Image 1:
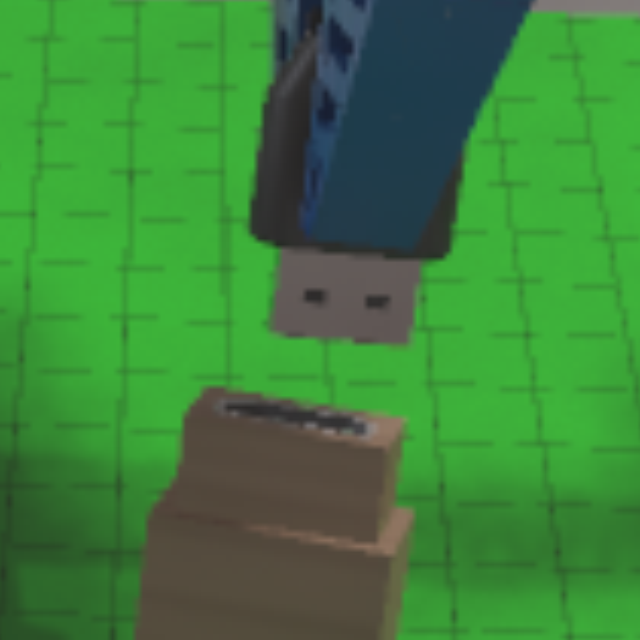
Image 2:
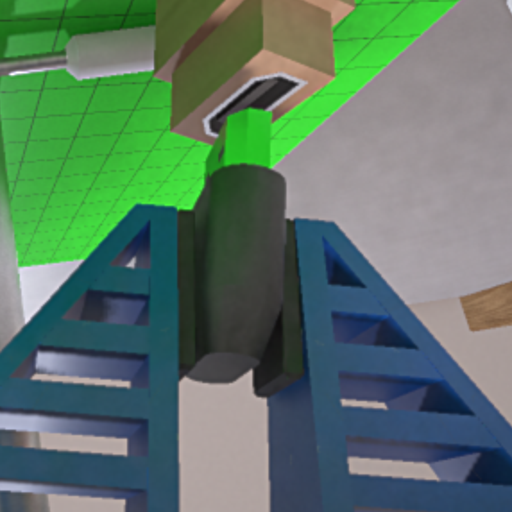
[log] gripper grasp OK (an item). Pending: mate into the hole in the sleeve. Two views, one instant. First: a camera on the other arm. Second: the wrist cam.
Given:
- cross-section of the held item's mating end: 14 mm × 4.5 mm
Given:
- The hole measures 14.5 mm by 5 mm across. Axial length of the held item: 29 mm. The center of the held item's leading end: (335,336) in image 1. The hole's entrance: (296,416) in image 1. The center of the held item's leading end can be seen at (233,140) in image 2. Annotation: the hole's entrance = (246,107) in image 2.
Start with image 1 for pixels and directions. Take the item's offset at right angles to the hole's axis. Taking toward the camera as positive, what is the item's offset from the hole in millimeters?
-3 mm

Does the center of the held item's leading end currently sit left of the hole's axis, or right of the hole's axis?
Right

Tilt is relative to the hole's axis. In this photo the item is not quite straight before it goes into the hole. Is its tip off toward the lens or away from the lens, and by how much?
Toward the lens, 4°

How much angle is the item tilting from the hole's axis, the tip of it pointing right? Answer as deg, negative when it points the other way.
0

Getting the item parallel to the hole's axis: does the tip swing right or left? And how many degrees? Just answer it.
0°

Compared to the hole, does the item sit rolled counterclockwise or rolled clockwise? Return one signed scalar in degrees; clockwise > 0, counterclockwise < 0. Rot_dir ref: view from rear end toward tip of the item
-20
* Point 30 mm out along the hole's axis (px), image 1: (335,116)
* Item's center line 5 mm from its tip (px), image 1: (342,287)
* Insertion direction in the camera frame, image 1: [-0.10, 0.91, 0.39]
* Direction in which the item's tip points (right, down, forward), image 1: [-0.12, 0.94, 0.33]
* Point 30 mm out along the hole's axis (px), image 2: (249,324)
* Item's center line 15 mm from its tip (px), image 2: (227,250)
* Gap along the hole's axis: 8 mm
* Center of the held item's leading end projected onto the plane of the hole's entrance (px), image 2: (233,89)
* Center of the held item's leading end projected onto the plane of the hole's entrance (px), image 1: (326,409)

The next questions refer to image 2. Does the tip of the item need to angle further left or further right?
Further left

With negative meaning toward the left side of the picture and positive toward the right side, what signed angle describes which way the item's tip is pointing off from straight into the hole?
+3°

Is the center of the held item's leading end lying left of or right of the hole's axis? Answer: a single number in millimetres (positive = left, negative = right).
2

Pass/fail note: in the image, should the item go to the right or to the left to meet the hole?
To the right
